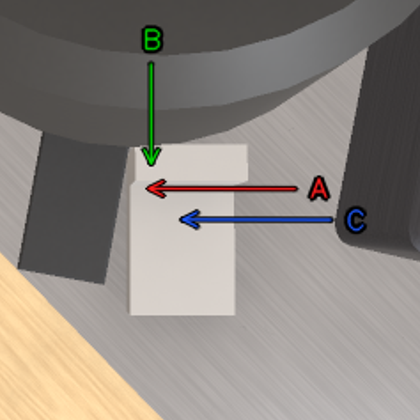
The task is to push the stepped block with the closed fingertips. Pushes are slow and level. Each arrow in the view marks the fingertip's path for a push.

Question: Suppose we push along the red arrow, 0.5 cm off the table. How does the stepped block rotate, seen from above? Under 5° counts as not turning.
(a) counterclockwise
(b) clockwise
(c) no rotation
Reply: a

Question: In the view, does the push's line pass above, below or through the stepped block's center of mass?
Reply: Above it

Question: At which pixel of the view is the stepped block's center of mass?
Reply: (180, 219)

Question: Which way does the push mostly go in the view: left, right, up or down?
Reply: left

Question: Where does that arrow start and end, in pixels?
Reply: From (295, 188) to (149, 188)
